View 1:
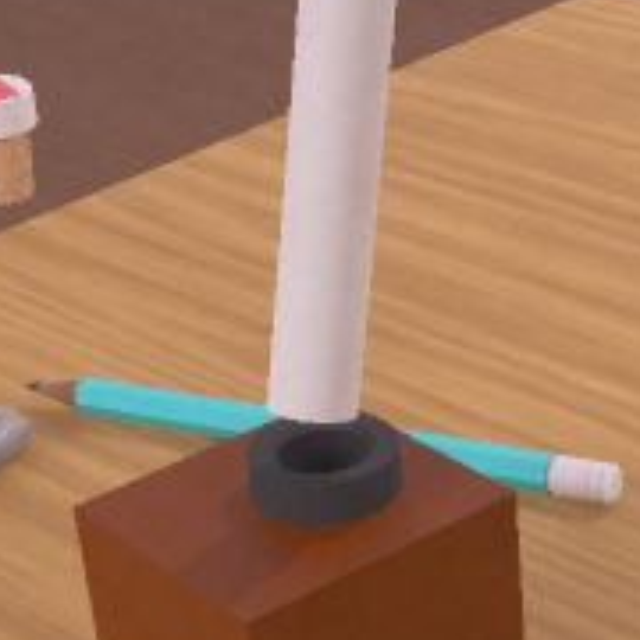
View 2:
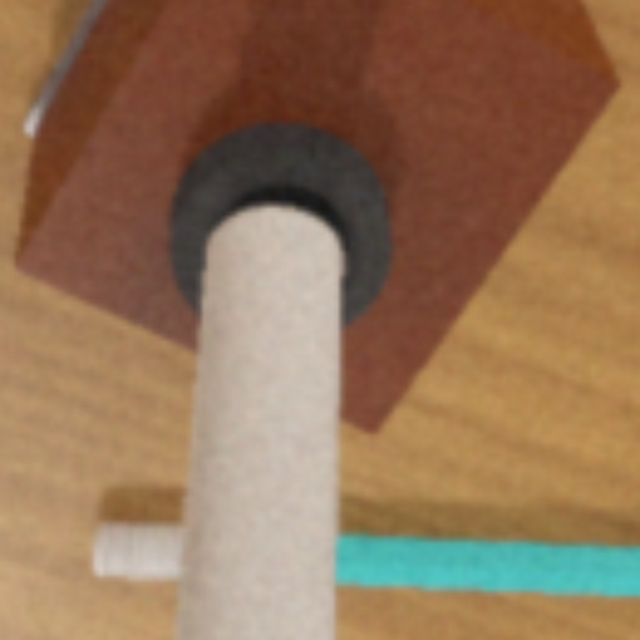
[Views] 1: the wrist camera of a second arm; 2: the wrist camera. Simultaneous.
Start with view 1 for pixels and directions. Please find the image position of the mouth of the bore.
(322, 446)

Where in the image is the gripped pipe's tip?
(312, 410)

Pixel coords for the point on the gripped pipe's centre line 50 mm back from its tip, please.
(342, 54)

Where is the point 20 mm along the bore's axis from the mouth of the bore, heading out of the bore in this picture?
(308, 323)

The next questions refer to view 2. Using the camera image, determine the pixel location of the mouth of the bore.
(281, 251)

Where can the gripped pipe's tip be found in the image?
(274, 255)

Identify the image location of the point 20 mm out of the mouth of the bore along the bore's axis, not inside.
(290, 355)

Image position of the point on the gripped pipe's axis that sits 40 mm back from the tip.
(256, 598)

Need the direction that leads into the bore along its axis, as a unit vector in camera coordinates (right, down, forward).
[-0.03, -0.46, 0.89]

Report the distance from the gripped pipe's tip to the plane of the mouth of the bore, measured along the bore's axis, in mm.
8 mm

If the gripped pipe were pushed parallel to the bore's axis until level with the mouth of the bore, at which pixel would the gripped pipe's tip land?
(270, 216)

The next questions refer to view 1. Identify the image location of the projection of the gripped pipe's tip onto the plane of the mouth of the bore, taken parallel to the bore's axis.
(318, 460)

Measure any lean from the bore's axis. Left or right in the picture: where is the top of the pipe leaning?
Right

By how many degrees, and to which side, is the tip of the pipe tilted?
11.0° to the left

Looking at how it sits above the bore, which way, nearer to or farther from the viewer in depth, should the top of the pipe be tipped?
Toward the viewer

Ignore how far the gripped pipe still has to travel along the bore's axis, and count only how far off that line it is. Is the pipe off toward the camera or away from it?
toward

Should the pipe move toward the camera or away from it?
away
